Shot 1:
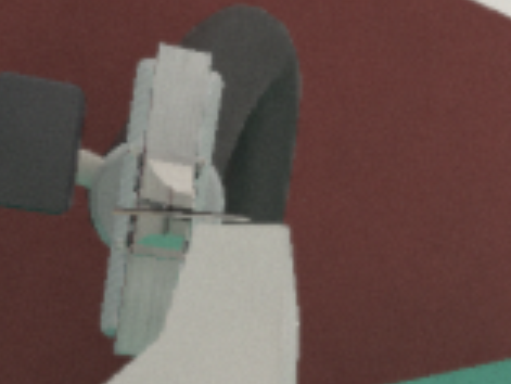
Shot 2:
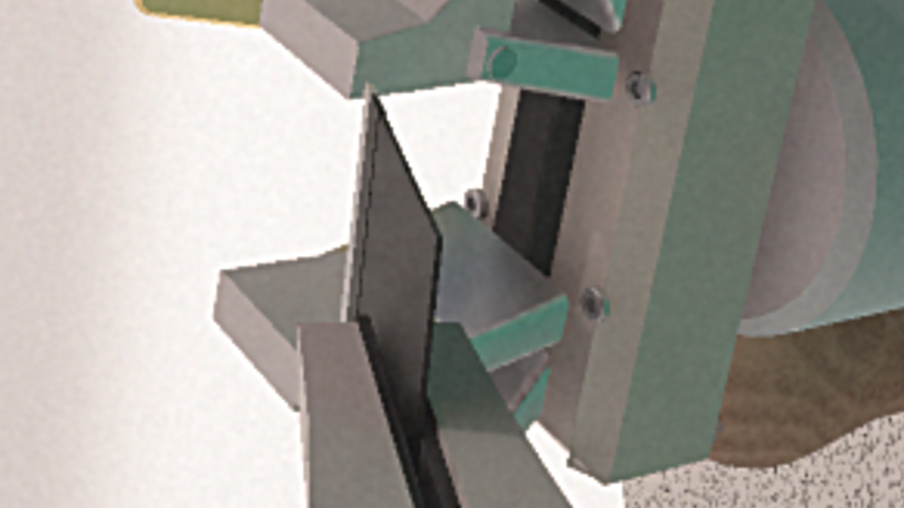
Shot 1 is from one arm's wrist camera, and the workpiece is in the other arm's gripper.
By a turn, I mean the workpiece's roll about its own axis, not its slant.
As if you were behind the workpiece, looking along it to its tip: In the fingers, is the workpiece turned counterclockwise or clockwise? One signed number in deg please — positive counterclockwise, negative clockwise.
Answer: -6

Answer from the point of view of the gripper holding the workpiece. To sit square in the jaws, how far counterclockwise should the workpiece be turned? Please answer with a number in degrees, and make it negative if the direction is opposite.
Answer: 6

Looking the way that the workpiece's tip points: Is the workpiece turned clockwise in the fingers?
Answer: yes

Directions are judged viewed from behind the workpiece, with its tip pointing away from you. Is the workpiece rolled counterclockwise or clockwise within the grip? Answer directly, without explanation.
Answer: clockwise
